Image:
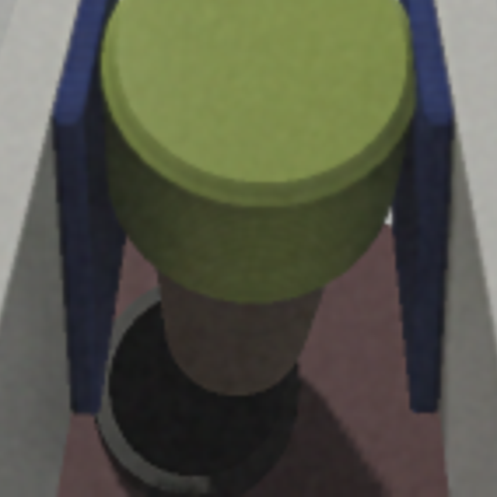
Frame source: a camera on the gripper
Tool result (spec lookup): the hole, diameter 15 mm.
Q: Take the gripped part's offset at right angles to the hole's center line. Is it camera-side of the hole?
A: No.

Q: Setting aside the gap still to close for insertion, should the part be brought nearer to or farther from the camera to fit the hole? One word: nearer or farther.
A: nearer

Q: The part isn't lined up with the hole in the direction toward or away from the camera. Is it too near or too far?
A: Too far

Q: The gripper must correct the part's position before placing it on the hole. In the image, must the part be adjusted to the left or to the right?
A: To the left
